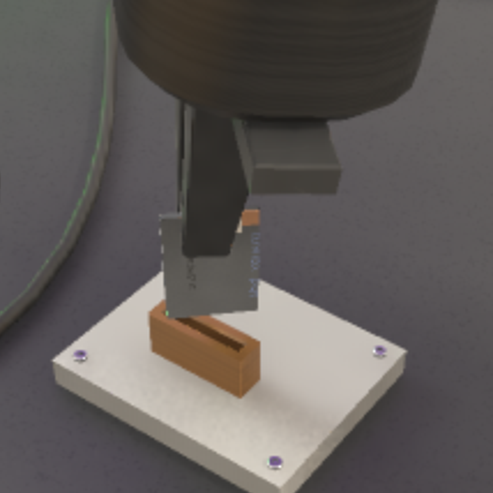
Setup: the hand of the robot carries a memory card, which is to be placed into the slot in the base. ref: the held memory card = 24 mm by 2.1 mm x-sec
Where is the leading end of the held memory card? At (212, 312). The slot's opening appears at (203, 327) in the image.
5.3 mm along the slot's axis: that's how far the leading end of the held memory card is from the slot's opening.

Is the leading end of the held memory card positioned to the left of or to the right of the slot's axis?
right
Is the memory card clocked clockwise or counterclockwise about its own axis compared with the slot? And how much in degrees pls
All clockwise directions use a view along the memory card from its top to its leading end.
counterclockwise, 45 deg
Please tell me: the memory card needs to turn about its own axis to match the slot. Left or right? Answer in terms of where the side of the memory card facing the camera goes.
left
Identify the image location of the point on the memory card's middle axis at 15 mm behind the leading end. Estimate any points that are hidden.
(211, 267)
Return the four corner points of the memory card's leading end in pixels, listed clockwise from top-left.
(166, 314), (256, 305), (258, 310), (167, 320)
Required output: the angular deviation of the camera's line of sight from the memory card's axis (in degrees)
48 deg
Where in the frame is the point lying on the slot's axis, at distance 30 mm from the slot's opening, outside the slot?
(200, 236)
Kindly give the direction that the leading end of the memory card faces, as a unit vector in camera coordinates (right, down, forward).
[-0.04, 0.66, 0.75]
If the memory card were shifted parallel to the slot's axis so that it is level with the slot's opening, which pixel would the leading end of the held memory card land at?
(212, 327)
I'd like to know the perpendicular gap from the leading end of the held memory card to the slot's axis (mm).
2.4 mm
